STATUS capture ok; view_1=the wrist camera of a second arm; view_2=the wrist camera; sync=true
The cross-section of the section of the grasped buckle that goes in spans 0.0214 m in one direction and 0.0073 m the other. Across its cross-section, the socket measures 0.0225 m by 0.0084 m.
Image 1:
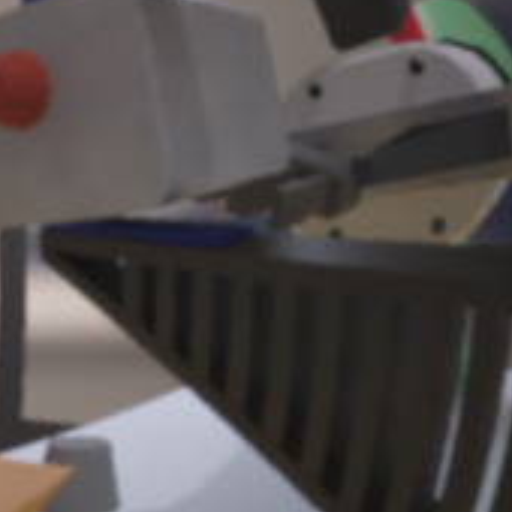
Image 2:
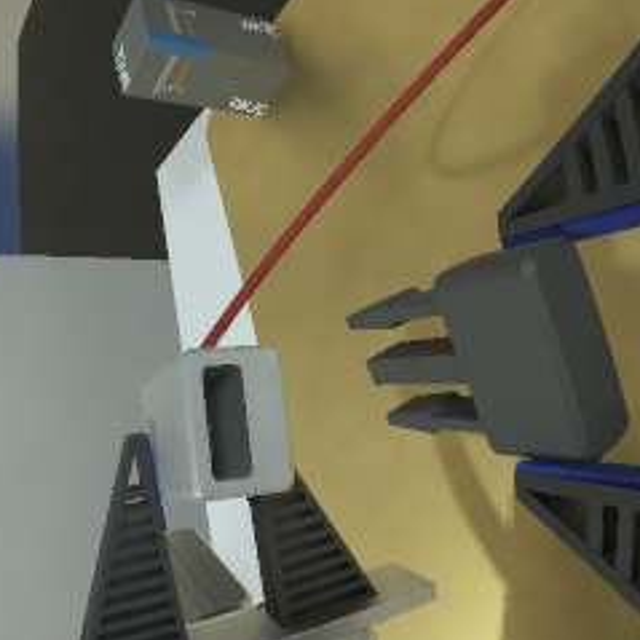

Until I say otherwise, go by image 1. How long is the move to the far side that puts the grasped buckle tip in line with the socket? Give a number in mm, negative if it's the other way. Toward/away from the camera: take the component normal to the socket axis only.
-5.4
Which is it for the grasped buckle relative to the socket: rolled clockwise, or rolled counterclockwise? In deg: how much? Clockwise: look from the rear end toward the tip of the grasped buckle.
Counterclockwise, 22.2°
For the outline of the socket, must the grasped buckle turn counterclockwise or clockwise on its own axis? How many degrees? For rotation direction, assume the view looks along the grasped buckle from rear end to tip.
Clockwise, 22.2°
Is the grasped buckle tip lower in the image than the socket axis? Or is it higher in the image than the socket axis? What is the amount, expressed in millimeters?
Lower, 17.9 mm
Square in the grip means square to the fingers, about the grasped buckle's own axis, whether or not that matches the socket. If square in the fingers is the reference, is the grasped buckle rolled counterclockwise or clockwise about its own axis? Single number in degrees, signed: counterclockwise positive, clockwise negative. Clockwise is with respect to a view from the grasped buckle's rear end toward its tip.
22.2
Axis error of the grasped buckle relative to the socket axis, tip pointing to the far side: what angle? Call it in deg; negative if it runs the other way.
7.7
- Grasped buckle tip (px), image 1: (236, 196)
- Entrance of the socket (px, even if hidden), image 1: (183, 89)
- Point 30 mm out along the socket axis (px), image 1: (247, 90)
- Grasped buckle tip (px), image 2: (385, 363)
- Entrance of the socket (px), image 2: (227, 422)
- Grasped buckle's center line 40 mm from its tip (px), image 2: (574, 351)
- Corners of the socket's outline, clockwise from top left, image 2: (200, 366), (241, 363), (253, 477), (212, 482)
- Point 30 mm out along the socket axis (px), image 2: (290, 405)
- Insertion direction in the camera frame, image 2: [-0.30, 0.15, 0.94]
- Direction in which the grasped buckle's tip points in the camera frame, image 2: [-0.31, 0.01, 0.95]
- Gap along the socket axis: 29.9 mm
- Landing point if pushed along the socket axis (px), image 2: (307, 387)
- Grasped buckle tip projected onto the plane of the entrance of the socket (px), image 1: (170, 219)
